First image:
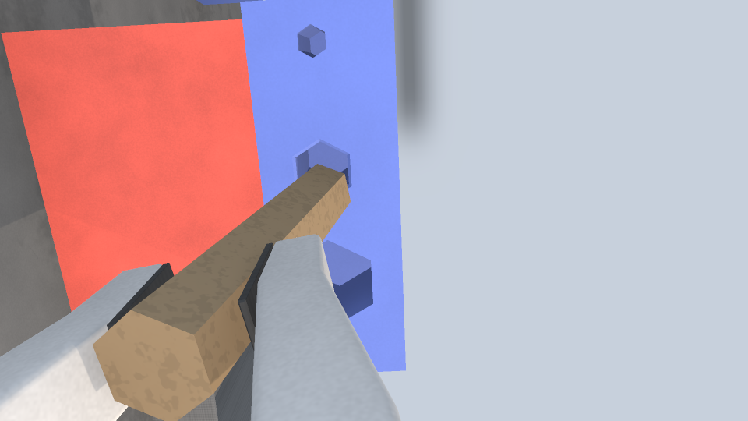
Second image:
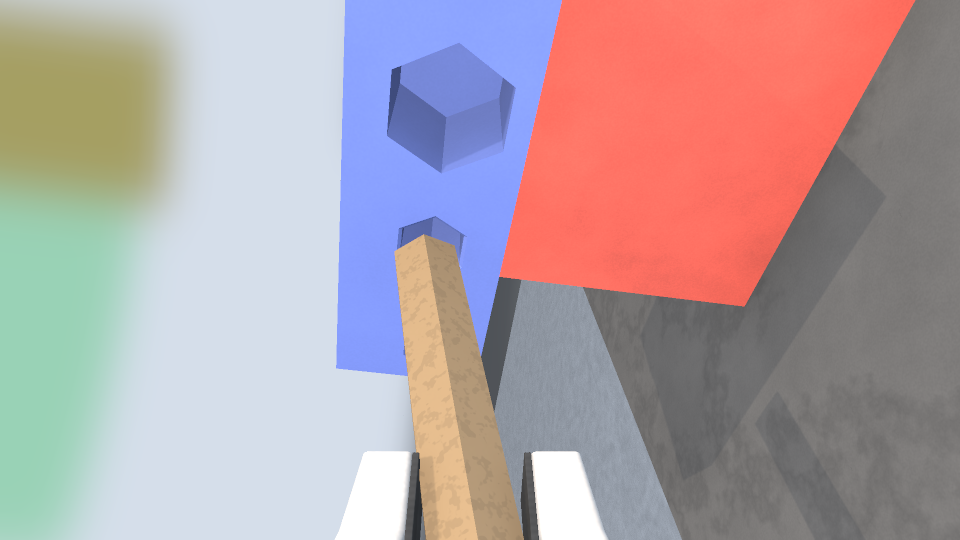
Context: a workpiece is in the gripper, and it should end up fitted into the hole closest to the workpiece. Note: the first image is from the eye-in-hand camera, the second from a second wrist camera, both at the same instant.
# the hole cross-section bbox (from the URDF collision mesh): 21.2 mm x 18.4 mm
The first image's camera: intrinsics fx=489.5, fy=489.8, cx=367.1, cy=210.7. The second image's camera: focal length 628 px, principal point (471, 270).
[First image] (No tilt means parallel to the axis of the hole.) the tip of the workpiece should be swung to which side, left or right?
left
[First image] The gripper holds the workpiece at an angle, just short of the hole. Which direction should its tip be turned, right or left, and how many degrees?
Left, 10 degrees
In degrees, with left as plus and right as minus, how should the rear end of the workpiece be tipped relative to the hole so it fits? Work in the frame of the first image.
-10°
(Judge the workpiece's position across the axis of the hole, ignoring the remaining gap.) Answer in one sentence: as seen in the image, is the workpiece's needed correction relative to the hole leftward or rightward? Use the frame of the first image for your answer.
Its needed correction is leftward.
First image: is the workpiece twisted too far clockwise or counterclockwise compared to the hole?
counterclockwise
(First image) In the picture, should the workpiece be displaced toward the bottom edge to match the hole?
No
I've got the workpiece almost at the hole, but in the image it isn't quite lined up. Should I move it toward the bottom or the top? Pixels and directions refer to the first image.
top
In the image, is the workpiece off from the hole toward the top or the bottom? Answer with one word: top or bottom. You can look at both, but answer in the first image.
bottom
